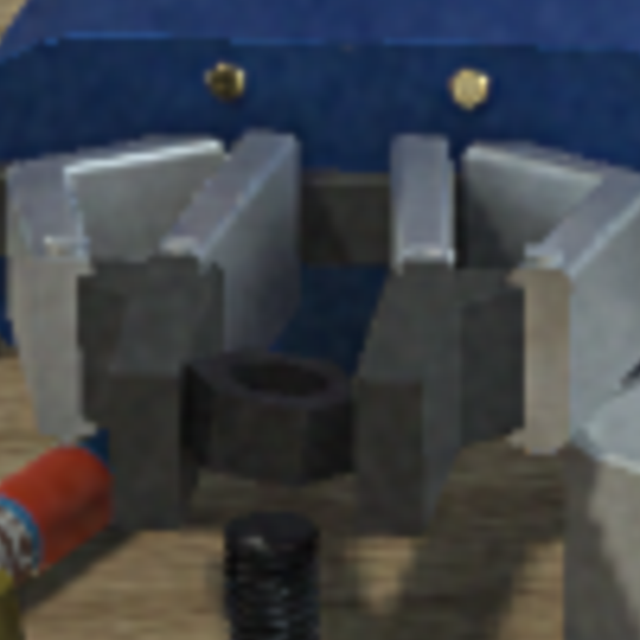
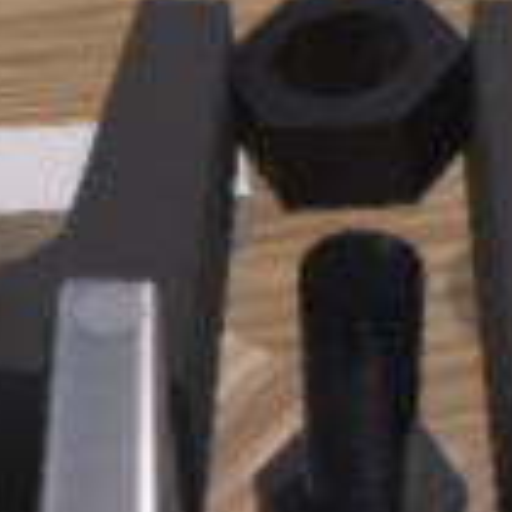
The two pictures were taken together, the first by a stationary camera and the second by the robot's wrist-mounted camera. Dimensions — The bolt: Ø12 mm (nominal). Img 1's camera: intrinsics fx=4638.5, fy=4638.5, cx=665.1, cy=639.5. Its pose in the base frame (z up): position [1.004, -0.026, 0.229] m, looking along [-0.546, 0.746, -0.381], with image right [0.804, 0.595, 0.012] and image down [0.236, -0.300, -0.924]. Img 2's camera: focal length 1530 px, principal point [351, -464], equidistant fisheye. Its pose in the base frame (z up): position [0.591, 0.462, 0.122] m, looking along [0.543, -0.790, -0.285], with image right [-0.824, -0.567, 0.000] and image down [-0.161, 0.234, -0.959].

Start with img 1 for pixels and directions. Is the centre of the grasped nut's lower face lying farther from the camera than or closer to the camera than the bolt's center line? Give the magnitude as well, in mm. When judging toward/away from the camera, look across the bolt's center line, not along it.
5.2 mm closer
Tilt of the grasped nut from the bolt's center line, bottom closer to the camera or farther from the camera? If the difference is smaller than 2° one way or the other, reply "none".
none
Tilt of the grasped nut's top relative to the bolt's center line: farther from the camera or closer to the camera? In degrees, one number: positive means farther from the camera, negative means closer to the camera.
0
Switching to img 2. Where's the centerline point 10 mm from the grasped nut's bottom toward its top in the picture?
[342, 54]
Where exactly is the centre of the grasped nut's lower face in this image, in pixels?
[359, 140]
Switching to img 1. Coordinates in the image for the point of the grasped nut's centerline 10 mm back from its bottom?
[276, 379]
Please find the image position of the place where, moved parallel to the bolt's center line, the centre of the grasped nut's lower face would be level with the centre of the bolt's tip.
[268, 541]
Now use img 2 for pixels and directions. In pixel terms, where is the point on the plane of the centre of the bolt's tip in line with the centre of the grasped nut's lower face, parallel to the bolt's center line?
[358, 229]
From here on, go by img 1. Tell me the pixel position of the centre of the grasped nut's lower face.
[266, 456]
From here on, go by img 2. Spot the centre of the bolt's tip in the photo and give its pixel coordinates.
[361, 267]
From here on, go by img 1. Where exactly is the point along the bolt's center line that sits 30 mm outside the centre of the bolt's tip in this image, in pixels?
[265, 295]
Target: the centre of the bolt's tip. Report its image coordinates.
[270, 526]
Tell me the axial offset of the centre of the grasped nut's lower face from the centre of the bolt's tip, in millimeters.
11.1
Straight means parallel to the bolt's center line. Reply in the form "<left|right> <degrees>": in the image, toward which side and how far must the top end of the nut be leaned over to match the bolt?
left 9
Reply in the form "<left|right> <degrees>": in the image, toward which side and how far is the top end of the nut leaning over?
right 9
